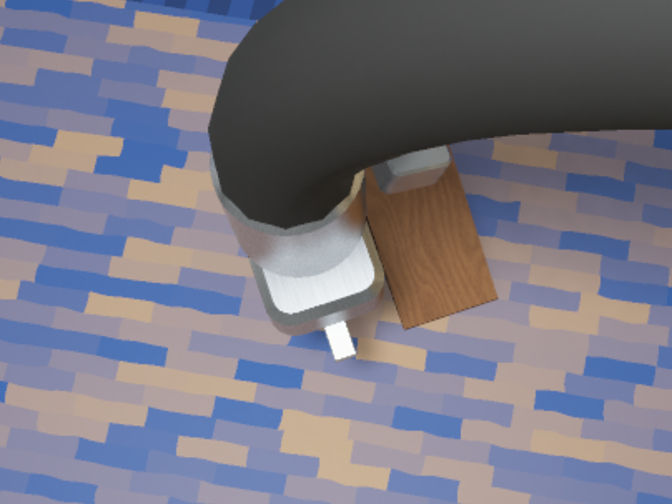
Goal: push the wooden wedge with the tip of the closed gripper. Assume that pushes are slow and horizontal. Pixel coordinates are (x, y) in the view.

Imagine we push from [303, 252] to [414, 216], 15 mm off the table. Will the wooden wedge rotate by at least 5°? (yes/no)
no
